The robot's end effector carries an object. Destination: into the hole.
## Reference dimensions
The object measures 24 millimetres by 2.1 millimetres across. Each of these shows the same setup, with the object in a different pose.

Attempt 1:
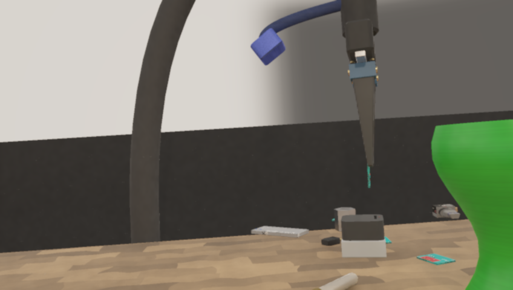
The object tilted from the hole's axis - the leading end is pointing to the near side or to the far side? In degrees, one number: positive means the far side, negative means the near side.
+10

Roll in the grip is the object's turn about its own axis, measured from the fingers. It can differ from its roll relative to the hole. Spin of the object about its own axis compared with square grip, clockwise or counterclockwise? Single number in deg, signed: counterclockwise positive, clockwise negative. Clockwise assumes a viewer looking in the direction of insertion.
+2

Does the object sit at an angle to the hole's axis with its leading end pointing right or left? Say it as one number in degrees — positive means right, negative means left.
-1

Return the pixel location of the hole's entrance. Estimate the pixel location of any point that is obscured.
(375, 217)

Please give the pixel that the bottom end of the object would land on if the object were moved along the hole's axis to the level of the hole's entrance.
(371, 217)

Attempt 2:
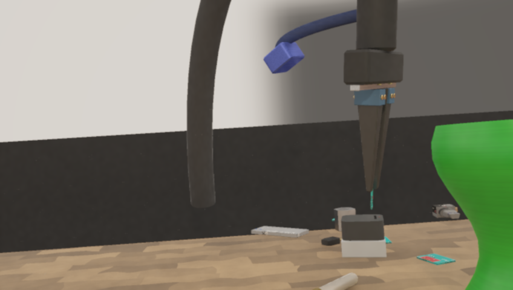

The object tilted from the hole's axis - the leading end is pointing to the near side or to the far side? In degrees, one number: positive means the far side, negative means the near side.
+8

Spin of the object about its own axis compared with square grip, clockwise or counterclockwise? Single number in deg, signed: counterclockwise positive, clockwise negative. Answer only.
+20

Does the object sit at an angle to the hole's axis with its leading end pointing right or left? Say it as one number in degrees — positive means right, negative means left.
-5

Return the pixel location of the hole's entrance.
(375, 217)

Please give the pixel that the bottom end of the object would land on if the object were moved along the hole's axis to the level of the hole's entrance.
(372, 217)

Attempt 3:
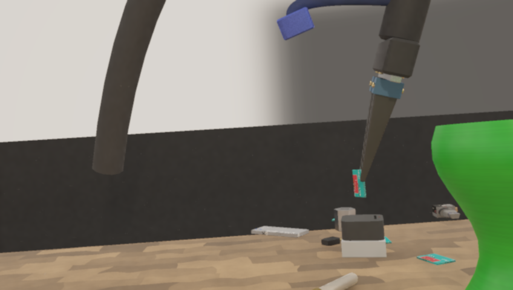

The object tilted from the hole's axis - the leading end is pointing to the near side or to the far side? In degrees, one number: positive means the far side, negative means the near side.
-3

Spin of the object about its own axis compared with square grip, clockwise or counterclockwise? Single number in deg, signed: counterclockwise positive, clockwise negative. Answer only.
+25

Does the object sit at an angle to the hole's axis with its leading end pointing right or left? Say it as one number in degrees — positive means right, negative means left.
+1

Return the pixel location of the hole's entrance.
(375, 217)

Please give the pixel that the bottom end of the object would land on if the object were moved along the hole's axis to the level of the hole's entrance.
(361, 219)

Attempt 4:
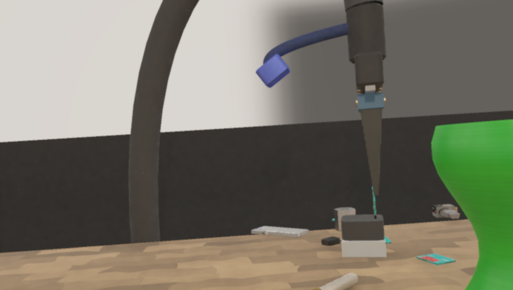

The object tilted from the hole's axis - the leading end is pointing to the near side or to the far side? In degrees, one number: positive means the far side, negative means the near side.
0

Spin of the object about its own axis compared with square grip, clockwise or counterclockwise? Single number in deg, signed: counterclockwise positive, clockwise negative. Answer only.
0

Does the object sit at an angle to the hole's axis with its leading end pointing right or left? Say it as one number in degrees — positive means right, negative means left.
0

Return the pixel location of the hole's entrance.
(375, 217)

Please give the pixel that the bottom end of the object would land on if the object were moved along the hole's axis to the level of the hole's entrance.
(375, 217)

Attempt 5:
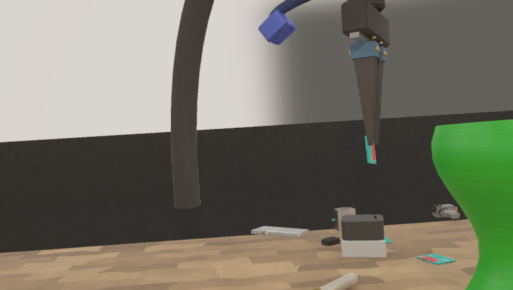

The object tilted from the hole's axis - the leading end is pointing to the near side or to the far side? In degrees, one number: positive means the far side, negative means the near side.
-8

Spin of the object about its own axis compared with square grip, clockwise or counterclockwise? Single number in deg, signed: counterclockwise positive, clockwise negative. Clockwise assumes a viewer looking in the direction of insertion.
-4

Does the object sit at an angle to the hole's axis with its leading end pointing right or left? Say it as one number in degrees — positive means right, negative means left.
+2

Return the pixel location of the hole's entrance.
(375, 217)

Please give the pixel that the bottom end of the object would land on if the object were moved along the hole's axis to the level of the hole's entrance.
(375, 217)

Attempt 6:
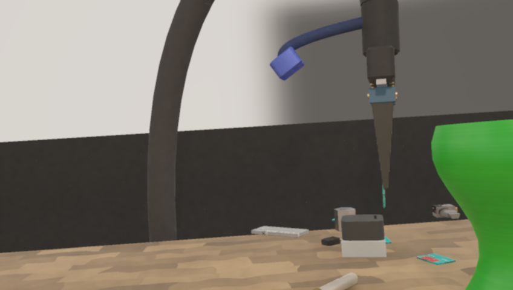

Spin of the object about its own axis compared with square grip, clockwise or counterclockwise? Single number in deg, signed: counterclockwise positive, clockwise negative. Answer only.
0

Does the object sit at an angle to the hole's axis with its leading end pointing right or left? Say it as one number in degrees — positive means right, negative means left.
-2

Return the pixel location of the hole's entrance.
(375, 217)

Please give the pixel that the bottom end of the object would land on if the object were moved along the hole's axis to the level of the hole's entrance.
(384, 215)

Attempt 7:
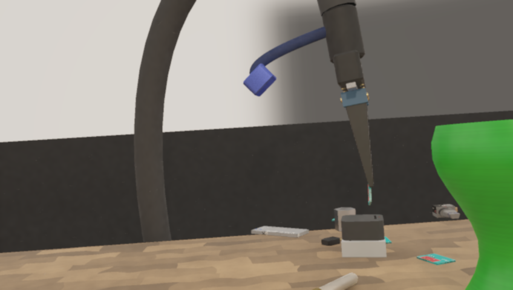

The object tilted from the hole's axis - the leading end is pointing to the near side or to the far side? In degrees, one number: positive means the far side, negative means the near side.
-19

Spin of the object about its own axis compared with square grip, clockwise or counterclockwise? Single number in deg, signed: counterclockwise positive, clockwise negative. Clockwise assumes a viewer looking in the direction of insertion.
+5

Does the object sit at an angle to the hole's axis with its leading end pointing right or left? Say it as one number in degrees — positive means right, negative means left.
-1

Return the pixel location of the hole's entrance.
(375, 217)

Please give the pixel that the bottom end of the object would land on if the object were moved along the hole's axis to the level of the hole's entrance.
(370, 215)

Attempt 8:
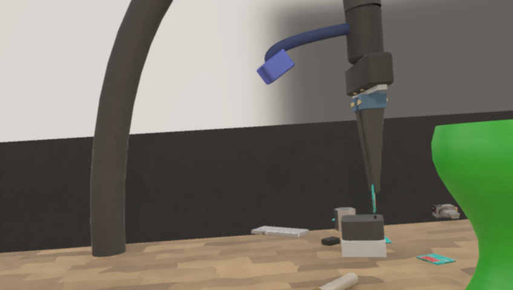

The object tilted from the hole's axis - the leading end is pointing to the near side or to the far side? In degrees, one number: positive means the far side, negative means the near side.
0

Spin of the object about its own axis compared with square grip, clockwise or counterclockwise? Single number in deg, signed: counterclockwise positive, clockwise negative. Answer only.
-18

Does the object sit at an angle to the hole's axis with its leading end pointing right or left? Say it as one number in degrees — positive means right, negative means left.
0

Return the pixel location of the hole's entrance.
(375, 217)

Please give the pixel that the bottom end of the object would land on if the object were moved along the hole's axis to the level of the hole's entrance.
(374, 216)
